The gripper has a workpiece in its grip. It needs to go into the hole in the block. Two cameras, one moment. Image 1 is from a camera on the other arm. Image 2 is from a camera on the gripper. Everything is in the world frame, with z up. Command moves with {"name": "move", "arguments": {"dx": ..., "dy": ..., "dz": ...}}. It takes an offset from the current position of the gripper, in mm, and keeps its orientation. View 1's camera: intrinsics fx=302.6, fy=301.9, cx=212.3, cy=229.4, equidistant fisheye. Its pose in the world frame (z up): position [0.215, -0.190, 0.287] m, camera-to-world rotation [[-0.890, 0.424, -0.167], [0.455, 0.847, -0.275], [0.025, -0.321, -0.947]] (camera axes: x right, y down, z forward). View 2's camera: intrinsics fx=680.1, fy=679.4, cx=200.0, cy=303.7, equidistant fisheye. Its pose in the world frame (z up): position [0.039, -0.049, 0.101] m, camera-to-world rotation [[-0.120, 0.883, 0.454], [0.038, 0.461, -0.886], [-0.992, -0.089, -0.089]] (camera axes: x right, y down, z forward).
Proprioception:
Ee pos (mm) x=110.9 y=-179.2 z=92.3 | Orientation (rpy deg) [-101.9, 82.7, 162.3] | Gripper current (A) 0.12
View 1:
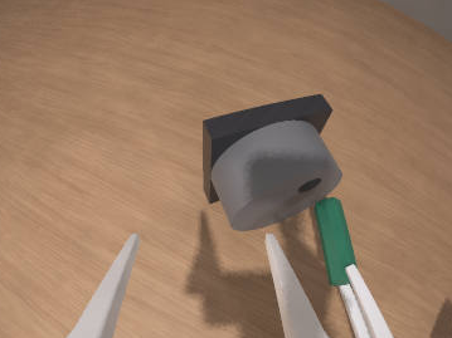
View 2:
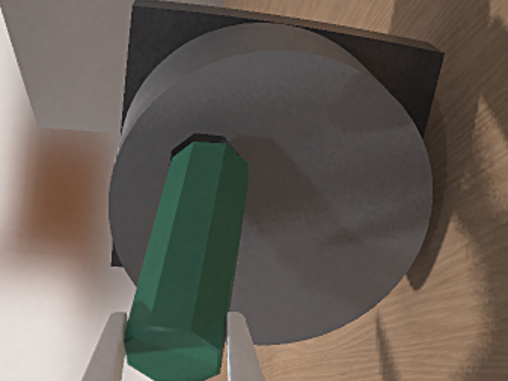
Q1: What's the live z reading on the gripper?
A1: 92.3 mm
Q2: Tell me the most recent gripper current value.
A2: 0.12 A
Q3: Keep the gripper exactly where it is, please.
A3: {"name": "move", "arguments": {"dx": 0.0, "dy": 0.0, "dz": 0.0}}
